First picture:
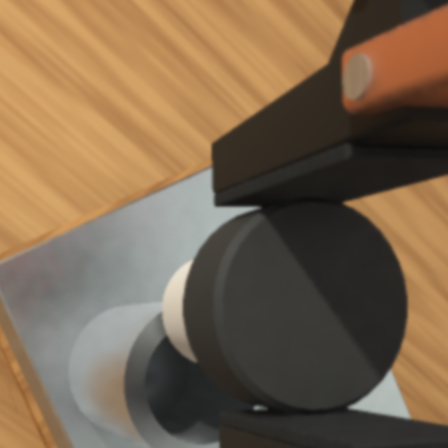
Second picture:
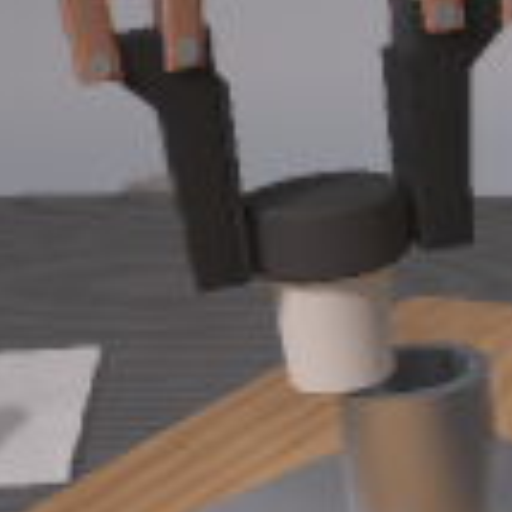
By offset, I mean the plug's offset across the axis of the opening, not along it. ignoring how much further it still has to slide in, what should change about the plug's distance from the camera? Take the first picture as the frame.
make it closer
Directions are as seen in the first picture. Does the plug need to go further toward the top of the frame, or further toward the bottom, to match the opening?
Further toward the bottom
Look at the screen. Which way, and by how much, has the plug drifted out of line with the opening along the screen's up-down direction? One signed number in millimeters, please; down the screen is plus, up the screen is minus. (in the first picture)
-14 mm
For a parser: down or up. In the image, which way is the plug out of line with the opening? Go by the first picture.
up
